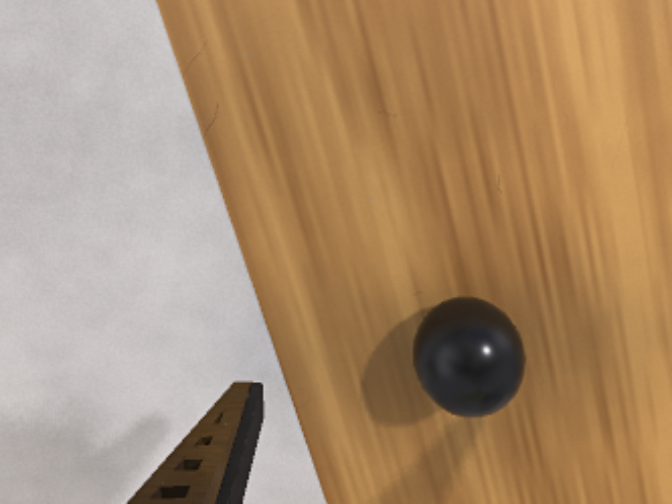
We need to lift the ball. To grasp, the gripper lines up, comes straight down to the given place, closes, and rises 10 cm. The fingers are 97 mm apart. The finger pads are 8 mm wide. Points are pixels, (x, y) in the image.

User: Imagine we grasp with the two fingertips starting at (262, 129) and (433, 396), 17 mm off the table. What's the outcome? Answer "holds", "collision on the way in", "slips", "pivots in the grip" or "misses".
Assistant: collision on the way in
